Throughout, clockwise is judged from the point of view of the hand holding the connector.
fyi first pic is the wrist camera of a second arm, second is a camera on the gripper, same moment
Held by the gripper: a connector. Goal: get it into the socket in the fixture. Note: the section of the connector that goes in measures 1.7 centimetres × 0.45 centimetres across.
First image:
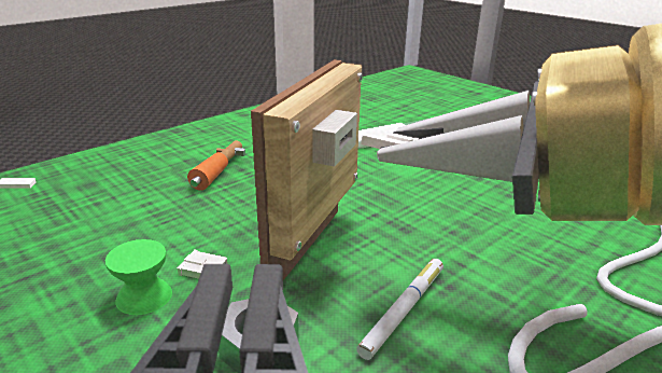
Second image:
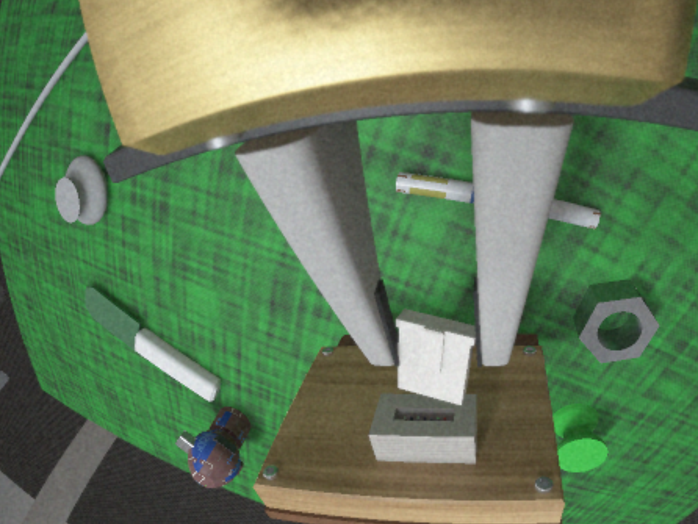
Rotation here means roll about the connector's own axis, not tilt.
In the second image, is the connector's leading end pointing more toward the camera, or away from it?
Away
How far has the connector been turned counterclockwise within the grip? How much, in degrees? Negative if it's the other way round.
-11.5
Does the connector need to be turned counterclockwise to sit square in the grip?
Yes
